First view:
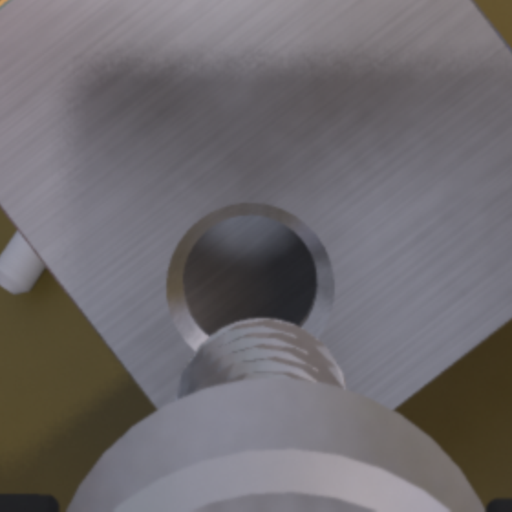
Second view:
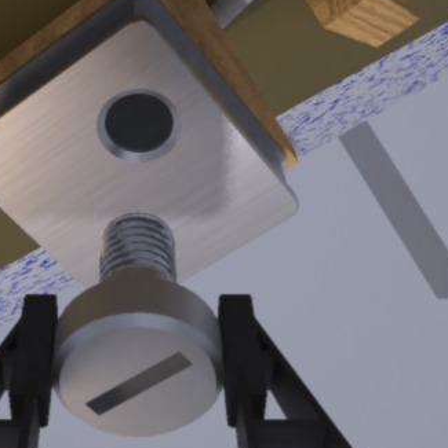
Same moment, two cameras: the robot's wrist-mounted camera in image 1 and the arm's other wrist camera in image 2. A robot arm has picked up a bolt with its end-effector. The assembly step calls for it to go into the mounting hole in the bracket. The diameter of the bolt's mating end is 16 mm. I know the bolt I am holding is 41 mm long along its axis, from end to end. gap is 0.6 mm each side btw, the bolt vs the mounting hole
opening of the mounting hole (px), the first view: (250, 287)
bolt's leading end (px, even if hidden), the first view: (262, 400)
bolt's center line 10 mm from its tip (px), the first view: (265, 456)
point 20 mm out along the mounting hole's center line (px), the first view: (253, 353)
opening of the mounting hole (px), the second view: (139, 126)
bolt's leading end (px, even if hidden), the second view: (137, 240)
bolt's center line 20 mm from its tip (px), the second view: (137, 303)
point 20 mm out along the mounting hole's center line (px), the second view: (139, 170)
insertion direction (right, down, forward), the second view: [0.00, -0.55, 0.84]
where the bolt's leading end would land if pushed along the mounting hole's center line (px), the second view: (137, 141)
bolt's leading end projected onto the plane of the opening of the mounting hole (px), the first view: (252, 252)

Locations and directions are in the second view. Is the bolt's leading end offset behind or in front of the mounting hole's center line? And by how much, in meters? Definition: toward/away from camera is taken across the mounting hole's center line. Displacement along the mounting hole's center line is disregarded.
0.004 m behind

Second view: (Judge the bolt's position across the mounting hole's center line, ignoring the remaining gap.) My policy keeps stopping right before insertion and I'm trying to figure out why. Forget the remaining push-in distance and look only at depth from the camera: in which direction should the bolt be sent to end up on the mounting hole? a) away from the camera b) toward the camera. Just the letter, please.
b

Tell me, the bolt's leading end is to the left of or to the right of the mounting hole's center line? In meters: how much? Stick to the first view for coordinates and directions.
0.001 m right

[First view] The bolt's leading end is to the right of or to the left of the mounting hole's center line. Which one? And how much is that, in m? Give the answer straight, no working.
0.001 m right
